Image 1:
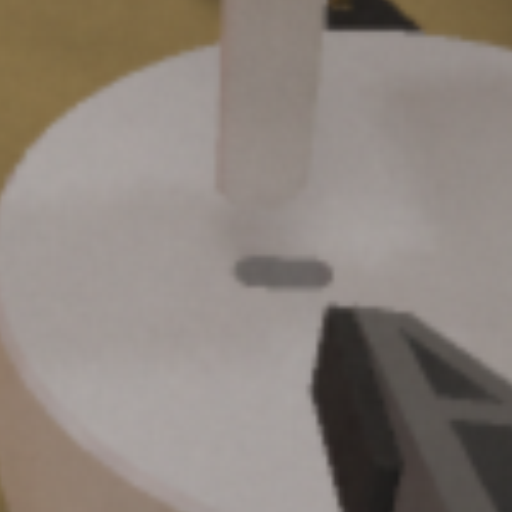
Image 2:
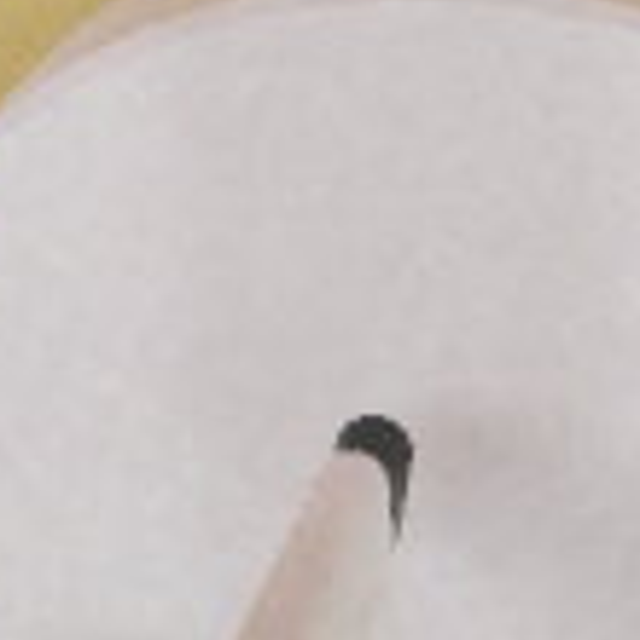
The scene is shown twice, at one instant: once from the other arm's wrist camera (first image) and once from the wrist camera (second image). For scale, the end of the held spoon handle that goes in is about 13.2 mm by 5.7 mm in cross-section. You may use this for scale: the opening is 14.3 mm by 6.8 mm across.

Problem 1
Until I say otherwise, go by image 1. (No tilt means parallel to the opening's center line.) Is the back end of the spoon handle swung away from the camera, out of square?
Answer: No

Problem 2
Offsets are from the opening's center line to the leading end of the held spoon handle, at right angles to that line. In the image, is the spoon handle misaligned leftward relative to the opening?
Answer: Yes

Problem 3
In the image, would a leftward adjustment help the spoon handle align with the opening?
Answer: No

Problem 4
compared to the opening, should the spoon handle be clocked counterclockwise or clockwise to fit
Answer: clockwise

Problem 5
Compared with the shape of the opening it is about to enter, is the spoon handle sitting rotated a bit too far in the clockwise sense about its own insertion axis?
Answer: No
